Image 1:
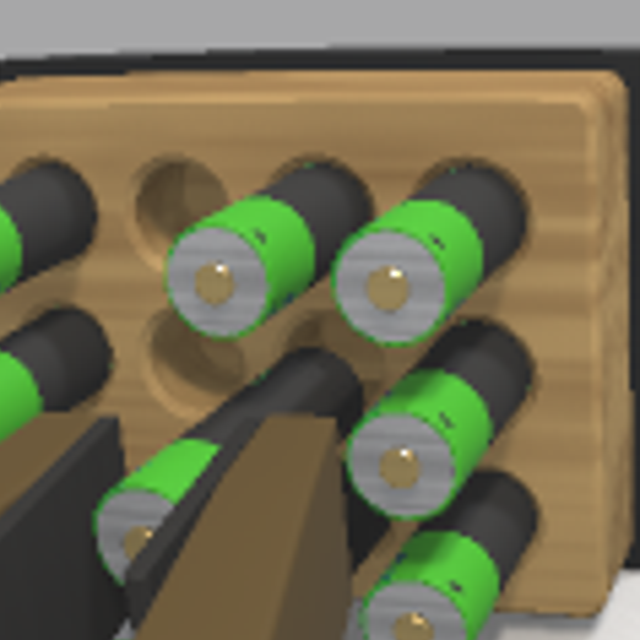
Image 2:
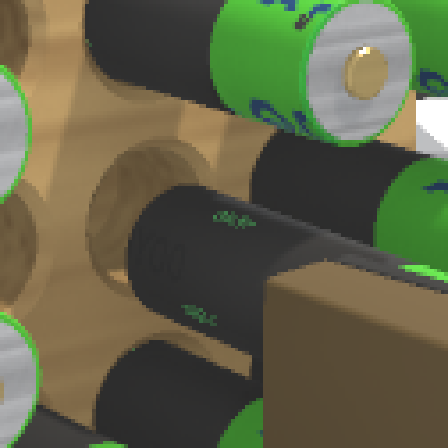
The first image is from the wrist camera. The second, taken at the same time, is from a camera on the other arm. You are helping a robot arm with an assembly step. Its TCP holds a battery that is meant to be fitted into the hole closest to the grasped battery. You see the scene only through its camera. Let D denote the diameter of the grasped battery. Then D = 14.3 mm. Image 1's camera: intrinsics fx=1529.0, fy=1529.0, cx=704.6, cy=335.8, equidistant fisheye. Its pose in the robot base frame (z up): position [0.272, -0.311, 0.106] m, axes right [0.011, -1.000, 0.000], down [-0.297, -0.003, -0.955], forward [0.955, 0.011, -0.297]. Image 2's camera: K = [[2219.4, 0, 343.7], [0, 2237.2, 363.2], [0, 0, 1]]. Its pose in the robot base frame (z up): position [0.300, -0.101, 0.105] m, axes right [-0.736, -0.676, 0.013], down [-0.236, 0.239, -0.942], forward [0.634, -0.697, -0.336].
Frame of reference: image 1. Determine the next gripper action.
Shift the battery 2 mm toward the top of the picture. Then slide it straight in.
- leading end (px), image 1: (317, 395)
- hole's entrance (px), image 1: (328, 369)
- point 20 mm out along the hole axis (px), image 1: (274, 418)
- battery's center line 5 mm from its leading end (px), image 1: (303, 407)
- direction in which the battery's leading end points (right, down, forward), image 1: [0.15, -0.29, 0.94]
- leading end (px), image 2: (179, 249)
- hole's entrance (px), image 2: (154, 219)
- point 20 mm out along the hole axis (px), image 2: (272, 263)
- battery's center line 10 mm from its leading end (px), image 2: (236, 272)
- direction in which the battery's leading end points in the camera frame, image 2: [-0.63, -0.27, 0.73]
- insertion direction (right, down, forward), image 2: [-0.65, -0.26, 0.71]
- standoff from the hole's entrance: 4 mm
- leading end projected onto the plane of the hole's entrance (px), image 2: (154, 240)
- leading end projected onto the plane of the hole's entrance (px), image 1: (329, 384)
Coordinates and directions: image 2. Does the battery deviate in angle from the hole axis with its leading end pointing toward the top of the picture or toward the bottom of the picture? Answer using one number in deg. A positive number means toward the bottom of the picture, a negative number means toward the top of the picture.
-1
